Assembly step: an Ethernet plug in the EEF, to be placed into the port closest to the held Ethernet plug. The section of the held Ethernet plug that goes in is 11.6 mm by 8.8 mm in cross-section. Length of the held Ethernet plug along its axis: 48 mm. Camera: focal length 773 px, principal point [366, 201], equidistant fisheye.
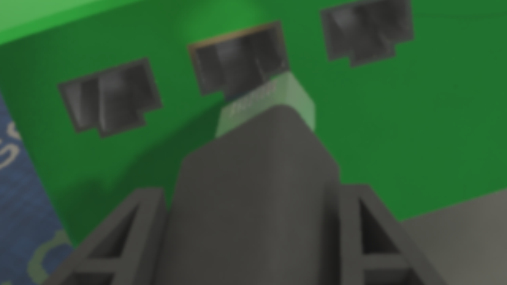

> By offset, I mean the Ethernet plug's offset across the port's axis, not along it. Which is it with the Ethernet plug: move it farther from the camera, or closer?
Move it closer to the camera, 4.2 mm.

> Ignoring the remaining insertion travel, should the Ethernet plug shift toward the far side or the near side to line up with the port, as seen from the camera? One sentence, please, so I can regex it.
It should shift toward the near side.

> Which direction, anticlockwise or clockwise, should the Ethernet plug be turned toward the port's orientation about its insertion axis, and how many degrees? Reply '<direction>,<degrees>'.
clockwise,24

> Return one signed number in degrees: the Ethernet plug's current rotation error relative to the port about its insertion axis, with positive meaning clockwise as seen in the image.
-24

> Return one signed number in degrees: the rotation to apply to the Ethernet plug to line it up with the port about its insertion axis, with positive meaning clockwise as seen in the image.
24

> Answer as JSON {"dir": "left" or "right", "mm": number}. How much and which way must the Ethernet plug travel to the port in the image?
{"dir": "left", "mm": 1.5}

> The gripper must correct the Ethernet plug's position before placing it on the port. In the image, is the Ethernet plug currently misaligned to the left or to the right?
To the right

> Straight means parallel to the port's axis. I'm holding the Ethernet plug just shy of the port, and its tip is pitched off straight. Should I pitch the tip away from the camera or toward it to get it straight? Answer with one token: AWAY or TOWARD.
TOWARD

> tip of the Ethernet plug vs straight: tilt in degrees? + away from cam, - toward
+5°

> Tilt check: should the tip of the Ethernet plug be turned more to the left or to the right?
left
